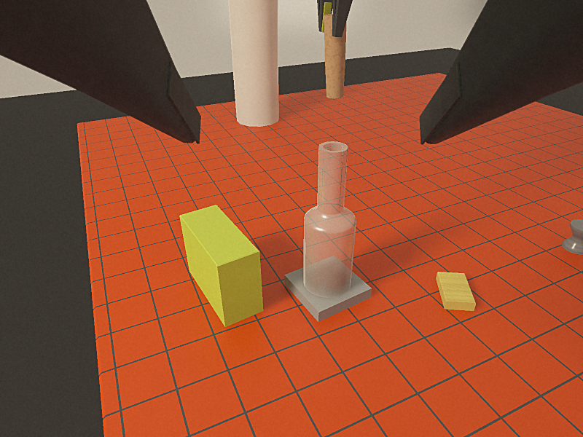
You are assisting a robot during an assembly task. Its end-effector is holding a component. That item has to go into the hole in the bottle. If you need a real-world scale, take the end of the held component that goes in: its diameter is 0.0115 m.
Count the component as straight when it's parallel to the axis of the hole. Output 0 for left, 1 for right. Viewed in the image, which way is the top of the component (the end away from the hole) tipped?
0

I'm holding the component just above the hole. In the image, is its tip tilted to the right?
Yes
